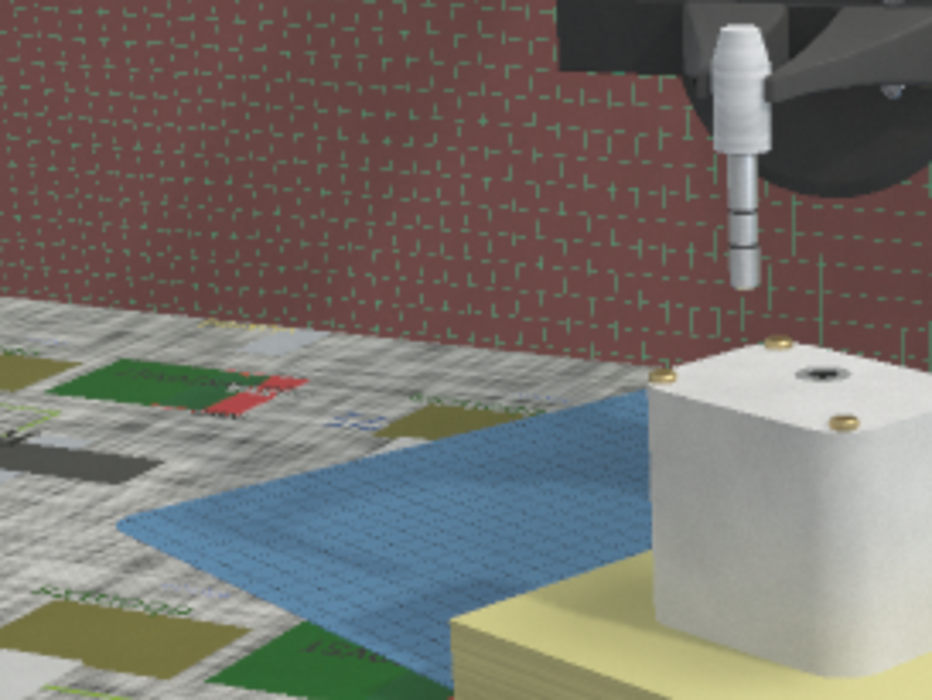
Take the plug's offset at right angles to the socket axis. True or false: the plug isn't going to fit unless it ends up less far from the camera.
True
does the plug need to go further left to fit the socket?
no
